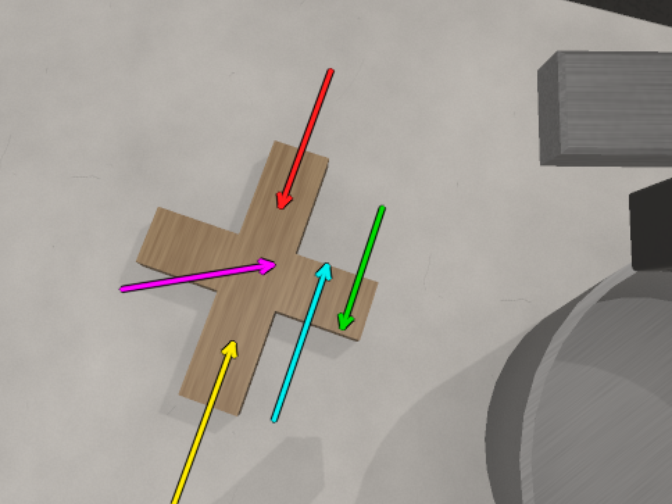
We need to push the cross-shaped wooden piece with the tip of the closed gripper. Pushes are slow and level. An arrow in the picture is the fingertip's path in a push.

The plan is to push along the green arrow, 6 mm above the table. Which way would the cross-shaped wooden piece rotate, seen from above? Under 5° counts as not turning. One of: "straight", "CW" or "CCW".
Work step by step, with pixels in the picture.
The push goes from (382, 207) to (342, 327).
In the picture, it goes mostly down.
The center of mass is at (257, 274).
The push's line passes right of the center of mass.
Pushing down, right of the center of mass, turns it clockwise.
Answer: CW
